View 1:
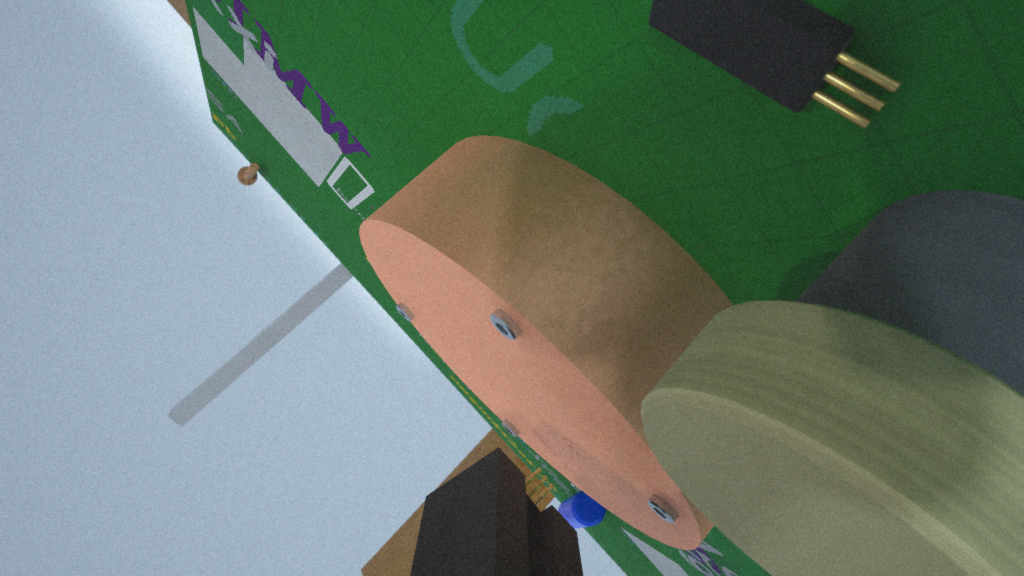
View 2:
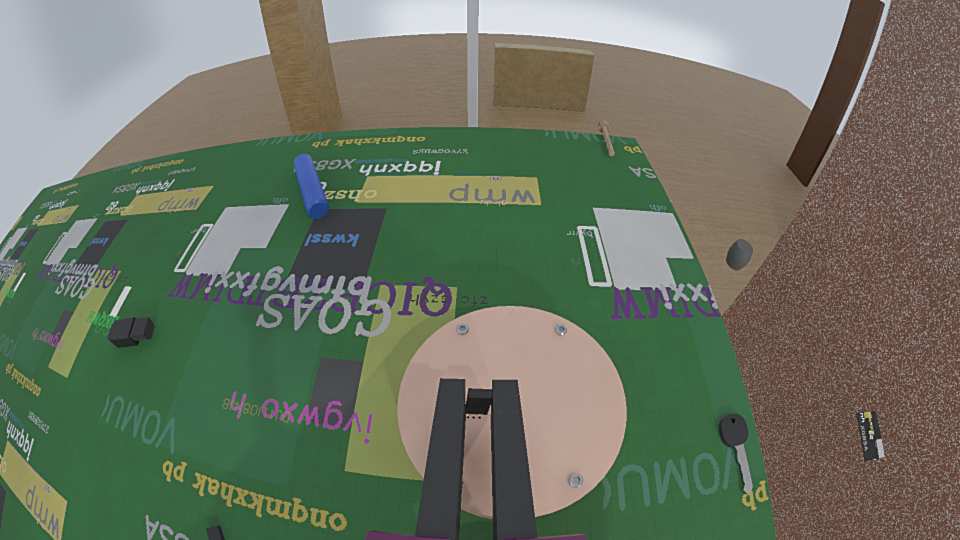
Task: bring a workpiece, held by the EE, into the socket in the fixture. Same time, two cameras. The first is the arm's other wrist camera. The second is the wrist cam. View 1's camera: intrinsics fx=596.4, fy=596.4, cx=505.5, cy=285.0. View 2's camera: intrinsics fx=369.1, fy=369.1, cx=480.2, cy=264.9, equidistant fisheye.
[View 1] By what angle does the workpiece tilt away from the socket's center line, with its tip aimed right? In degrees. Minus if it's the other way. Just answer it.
+4

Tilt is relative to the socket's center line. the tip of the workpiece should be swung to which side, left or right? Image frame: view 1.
left

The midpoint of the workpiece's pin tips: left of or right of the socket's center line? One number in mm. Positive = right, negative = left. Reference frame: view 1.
+0.4

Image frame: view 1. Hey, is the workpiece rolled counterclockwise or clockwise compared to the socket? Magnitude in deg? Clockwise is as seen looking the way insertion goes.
0 deg

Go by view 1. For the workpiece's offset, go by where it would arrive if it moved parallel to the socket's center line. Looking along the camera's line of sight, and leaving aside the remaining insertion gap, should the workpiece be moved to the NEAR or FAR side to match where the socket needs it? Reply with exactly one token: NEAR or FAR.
FAR

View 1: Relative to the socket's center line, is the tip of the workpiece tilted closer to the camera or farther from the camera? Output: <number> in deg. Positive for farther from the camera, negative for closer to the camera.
+2

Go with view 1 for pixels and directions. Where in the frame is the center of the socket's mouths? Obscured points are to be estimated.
(570, 446)

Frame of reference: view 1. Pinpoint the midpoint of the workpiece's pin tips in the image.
(546, 477)

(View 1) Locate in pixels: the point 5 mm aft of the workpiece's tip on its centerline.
(530, 493)

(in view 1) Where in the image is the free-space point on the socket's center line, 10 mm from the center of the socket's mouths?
(542, 478)

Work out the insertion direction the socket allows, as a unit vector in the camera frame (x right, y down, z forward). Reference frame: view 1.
[0.68, -0.67, 0.29]

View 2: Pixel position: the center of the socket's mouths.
(473, 417)

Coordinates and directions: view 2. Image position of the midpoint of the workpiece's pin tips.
(475, 415)

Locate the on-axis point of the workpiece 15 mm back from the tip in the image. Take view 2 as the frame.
(478, 403)

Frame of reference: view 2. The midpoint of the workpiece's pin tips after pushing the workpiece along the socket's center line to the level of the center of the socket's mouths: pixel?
(475, 421)

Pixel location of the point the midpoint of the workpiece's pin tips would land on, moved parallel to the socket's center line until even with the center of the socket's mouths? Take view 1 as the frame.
(573, 446)

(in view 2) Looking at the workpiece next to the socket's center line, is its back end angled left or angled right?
Right
